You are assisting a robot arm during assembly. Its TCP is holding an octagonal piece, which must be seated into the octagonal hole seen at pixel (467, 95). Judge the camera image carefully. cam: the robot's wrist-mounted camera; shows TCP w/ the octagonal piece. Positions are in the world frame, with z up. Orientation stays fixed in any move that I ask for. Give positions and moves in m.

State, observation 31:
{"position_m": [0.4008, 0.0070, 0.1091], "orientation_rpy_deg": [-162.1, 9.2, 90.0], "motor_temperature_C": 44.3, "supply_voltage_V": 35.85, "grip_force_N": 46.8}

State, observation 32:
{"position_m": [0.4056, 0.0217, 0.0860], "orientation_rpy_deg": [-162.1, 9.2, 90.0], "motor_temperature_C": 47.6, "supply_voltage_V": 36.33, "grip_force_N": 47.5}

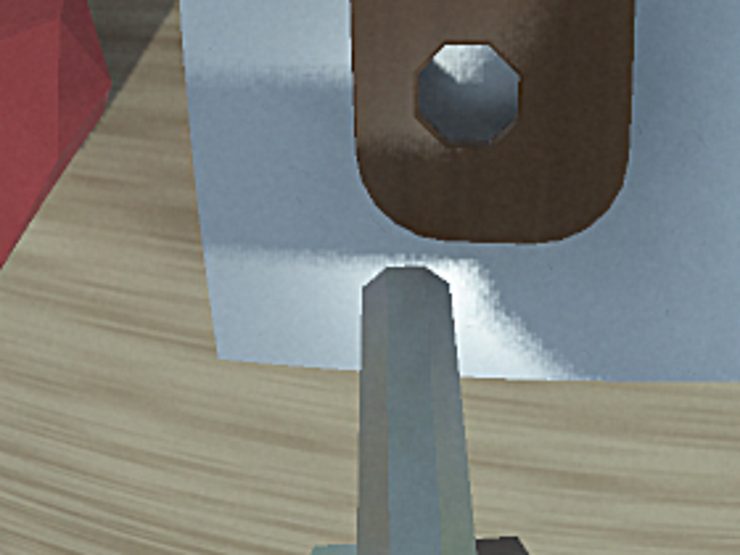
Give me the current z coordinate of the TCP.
0.0860 m

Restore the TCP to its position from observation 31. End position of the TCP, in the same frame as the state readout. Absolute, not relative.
[0.4008, 0.0070, 0.1091]

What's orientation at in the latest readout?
[-162.1, 9.2, 90.0]
